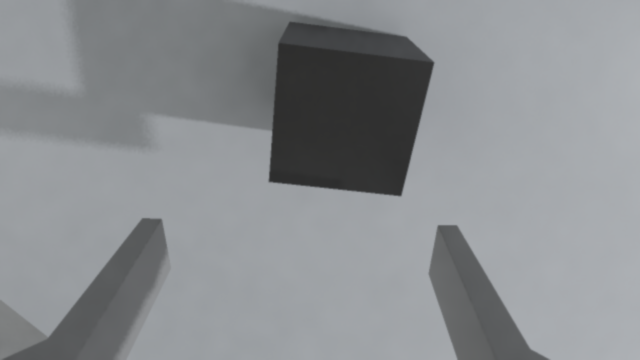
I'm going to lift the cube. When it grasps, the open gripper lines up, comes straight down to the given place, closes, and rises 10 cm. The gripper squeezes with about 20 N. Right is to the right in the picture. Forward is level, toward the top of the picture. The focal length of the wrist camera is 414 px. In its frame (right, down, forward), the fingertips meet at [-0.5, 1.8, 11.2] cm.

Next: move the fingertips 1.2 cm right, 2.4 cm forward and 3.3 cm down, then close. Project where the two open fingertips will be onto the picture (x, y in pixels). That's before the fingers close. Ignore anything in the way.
[226, 118] and [456, 123]

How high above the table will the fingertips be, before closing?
2.4 cm

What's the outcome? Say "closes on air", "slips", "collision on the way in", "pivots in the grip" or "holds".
holds
